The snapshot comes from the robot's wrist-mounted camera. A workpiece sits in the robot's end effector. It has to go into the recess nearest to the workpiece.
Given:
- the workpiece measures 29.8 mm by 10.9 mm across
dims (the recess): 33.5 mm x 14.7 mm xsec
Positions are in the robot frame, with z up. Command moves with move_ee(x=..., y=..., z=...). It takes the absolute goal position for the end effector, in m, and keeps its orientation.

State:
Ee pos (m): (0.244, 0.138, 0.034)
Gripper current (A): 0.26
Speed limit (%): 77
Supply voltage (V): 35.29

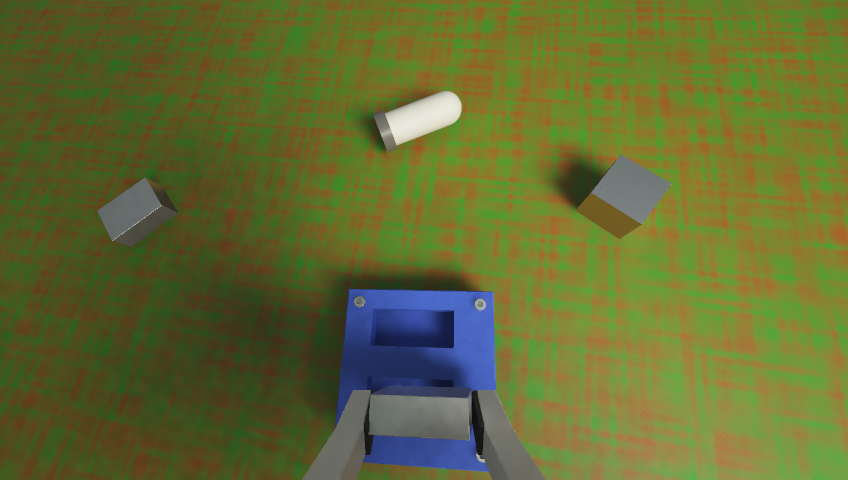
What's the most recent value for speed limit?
77%
